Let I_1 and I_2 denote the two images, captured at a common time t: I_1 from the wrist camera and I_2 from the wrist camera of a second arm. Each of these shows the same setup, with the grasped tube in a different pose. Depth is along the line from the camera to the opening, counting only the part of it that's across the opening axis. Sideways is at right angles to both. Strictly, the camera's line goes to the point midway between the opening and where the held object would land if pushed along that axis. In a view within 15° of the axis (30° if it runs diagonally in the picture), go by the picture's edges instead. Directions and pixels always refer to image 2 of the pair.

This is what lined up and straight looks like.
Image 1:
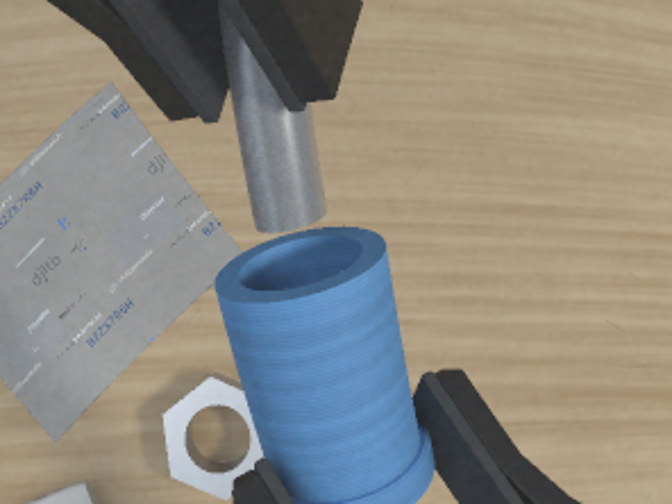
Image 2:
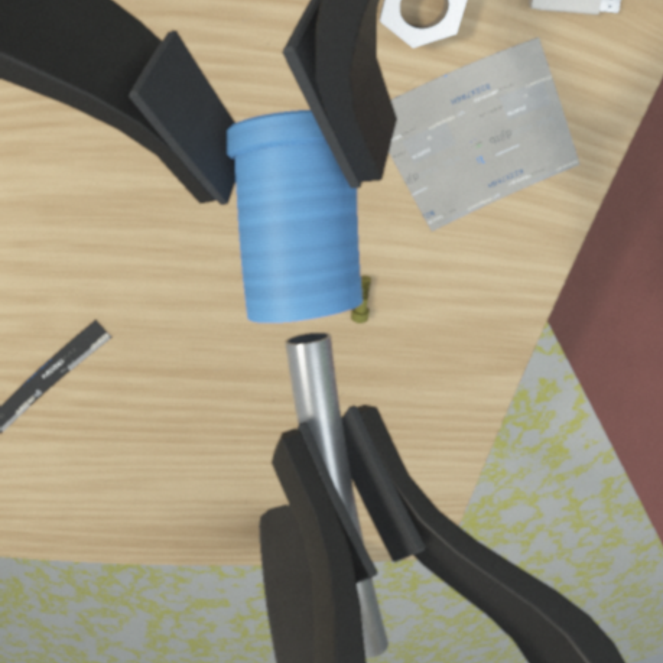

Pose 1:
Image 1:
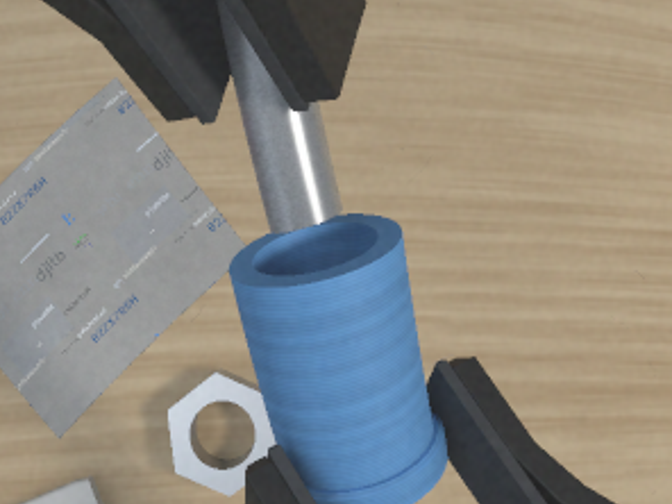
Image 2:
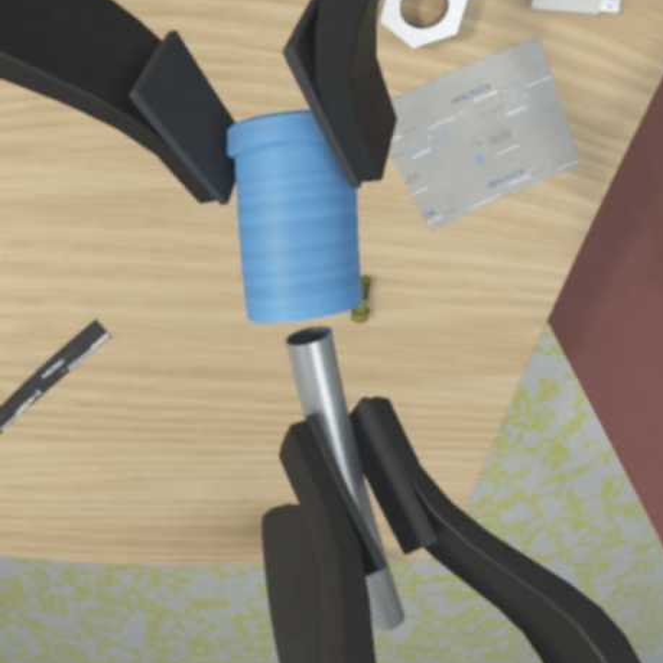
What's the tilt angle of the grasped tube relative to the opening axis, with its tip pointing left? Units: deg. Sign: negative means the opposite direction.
4.6

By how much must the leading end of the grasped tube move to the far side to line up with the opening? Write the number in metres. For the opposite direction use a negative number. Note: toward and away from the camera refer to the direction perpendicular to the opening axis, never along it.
0.0028

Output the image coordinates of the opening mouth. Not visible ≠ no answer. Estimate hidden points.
(304, 308)

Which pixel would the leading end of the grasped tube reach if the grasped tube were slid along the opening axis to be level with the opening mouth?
(305, 310)

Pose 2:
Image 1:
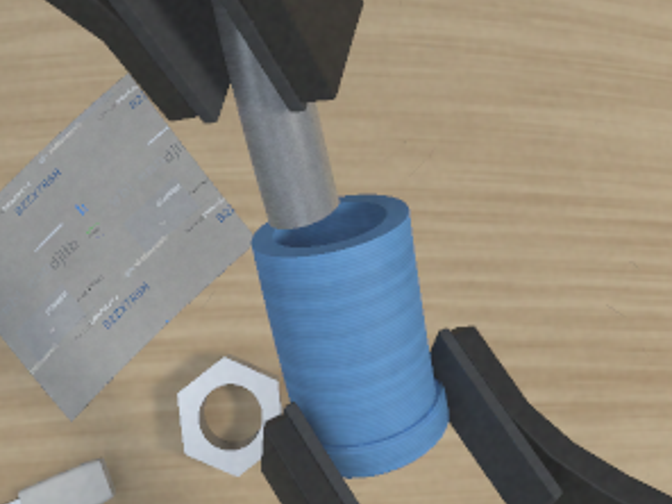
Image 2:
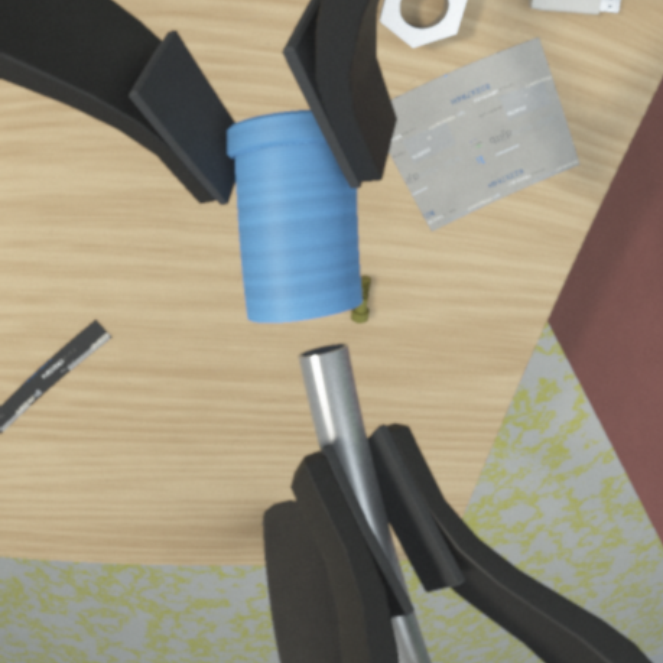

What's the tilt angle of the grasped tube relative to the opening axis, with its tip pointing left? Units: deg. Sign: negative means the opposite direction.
4.2

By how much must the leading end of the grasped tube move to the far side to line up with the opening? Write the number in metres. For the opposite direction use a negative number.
0.0108

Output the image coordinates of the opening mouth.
(304, 308)

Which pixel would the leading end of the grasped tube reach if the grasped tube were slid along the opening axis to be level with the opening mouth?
(319, 316)

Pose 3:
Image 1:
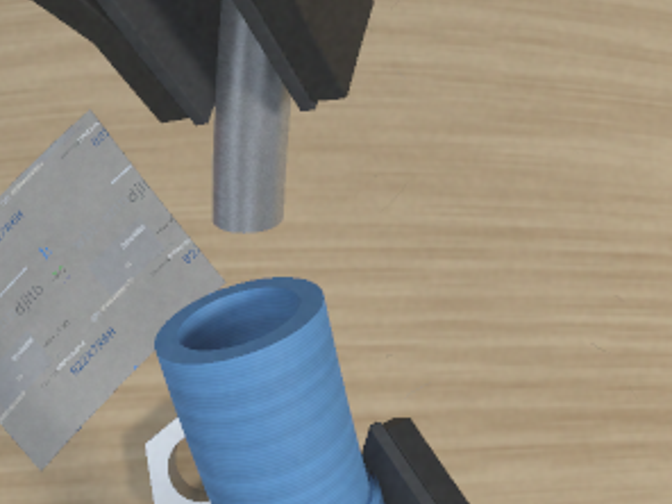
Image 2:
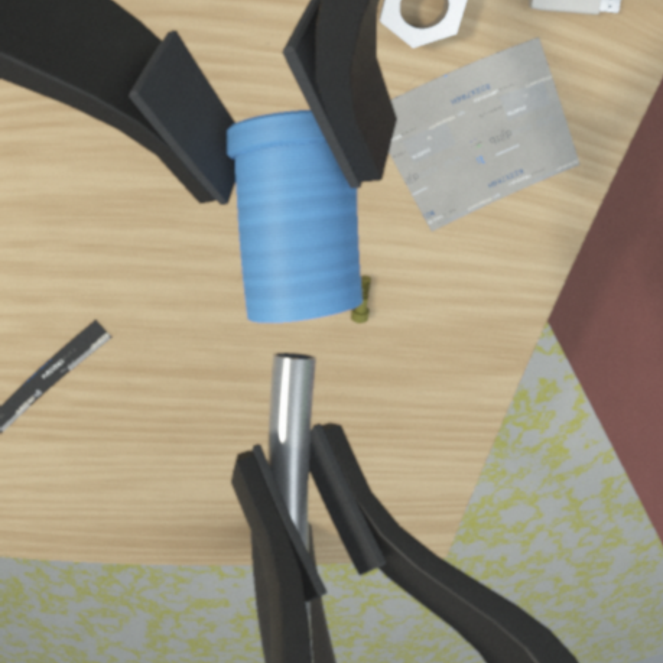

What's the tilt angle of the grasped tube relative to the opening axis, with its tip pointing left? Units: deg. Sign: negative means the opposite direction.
-13.4

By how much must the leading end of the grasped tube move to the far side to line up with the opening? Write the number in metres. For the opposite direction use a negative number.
-0.0062

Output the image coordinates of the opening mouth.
(304, 308)

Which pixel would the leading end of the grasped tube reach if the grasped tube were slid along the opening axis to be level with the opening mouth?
(288, 305)

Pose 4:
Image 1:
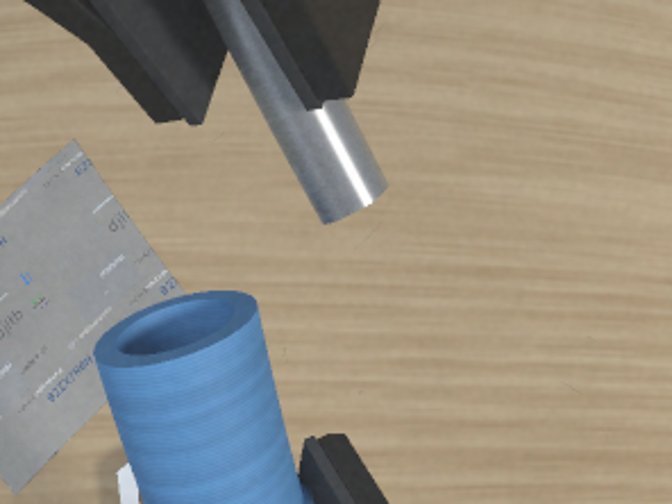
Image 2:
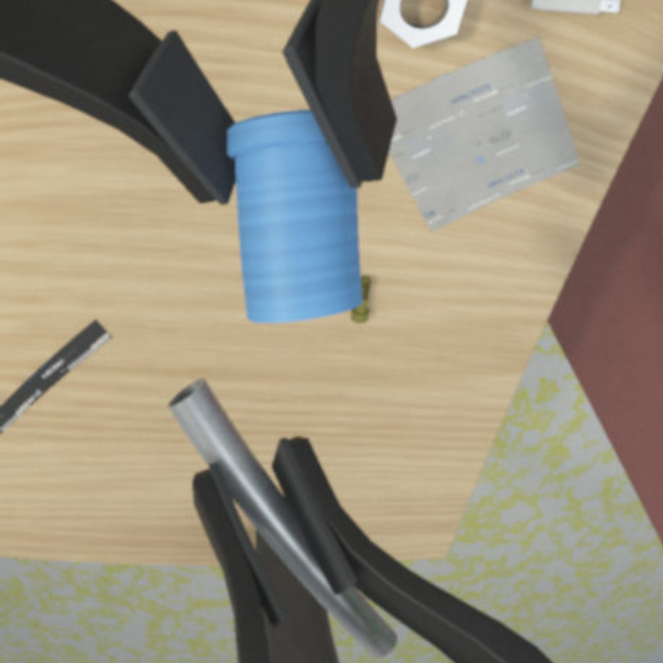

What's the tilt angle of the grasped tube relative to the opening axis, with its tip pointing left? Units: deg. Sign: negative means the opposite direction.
20.8

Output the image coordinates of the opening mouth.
(304, 308)

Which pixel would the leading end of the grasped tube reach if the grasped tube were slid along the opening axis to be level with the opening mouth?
(174, 332)

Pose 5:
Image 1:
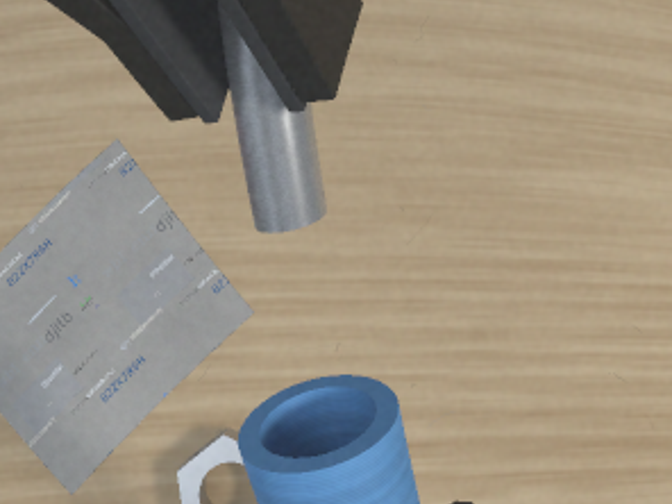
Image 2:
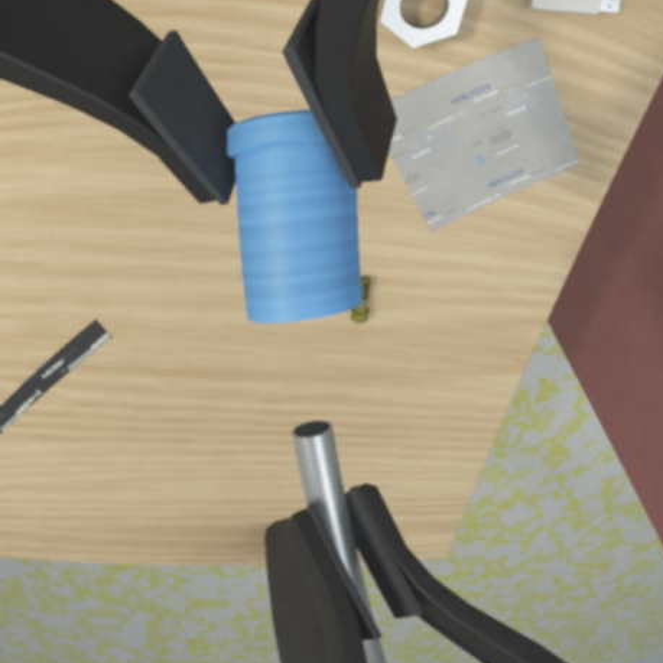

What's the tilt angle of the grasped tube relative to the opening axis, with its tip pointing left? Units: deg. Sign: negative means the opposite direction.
0.0

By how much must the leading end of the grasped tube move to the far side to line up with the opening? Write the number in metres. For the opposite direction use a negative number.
-0.0051

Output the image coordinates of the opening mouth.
(304, 308)

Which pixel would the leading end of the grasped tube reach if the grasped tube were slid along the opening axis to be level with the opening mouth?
(294, 305)
